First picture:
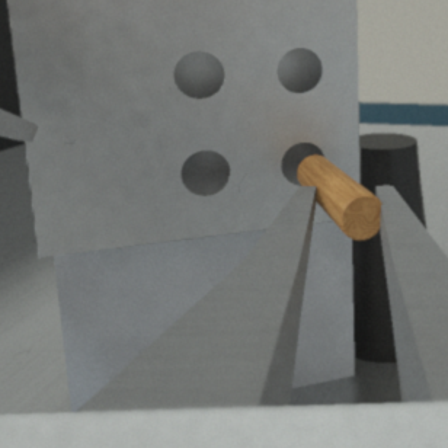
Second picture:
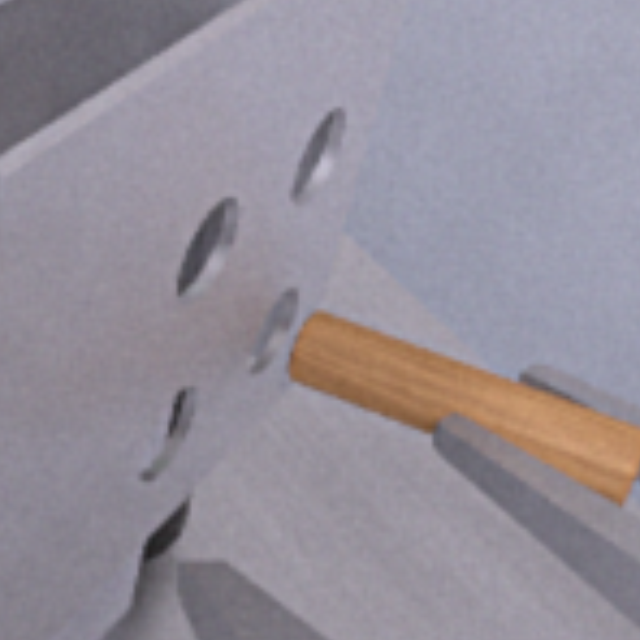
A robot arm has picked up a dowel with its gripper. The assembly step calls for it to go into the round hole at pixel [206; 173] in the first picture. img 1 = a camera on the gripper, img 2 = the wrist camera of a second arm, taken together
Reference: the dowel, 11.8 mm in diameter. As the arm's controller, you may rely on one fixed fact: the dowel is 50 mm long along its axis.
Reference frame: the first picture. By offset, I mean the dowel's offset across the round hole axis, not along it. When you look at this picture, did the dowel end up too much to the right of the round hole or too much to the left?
right
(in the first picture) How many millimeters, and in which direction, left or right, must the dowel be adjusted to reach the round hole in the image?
32.3 mm, left
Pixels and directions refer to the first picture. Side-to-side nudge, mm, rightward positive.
-32.3 mm
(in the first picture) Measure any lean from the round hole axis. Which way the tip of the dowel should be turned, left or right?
It should be turned to the right.
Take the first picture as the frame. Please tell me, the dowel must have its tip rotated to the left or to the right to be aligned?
To the right.
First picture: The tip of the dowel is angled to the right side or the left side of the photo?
It is angled to the left side.
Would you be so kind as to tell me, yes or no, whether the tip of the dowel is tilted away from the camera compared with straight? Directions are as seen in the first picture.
Yes
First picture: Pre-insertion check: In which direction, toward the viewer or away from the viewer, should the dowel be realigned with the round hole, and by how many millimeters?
Toward the viewer, 10.5 mm
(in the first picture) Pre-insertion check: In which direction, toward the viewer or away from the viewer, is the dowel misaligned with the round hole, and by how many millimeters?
Away from the viewer, 10.5 mm
